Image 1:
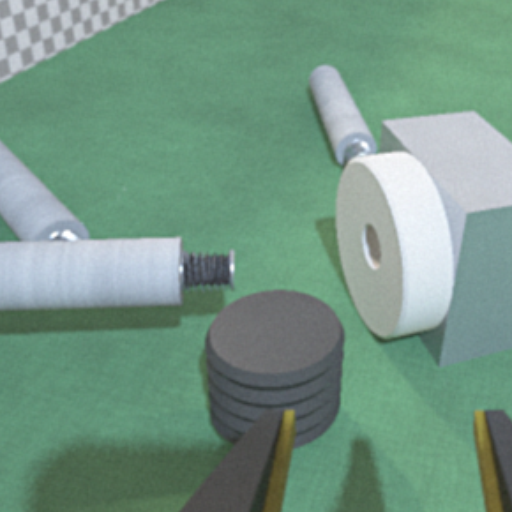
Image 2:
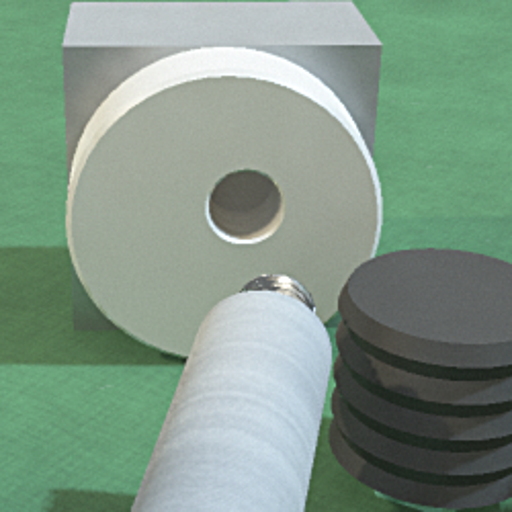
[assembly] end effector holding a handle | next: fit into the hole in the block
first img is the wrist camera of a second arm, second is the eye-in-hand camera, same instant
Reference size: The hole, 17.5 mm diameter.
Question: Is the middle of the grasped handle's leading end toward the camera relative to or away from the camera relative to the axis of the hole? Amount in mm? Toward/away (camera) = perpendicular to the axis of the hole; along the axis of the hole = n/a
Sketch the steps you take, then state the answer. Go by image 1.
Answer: Image 1: tip at (233, 270), hole at (371, 246)
Image 2: tip at (275, 309), hole at (245, 207)
Let g be the gap along the axis, d the offset away from image 1's camera, and s the offset downward in image 1
s ≈ -0.2 mm
In image 1 it looks 51.7 mm out along the axis: 0.94 g + 0.35 d = 51.7
In image 2 it looks 1.5 mm across the axis (right is positive): -0.9 d + 0.43 s = 1.5
Solving: g = 55.7 mm, d = -1.8 mm
Answer: 1.8 mm toward
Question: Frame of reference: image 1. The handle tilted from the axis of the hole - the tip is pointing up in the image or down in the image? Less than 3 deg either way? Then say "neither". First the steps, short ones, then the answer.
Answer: Tip at (233, 270)
50 mm back along its center line: (88, 274)
If it were straight, that would be at (87, 296)
The difference has a component of 22.1 px up in the image
At about 2.88 px/mm, that's 22.1 / 2.88 = 7.7 mm
Its back end leans asin(7.7 / 50) = 9° that way, so its tip points down in the image
Answer: down
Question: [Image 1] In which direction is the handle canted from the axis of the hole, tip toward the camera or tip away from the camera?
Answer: toward
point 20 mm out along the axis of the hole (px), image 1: (324, 254)
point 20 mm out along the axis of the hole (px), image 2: (252, 241)
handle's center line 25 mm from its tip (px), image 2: (258, 369)
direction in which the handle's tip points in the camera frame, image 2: [0.20, -0.42, 0.88]
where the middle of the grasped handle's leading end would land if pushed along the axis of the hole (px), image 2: (251, 202)
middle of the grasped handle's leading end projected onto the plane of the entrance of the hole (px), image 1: (373, 245)
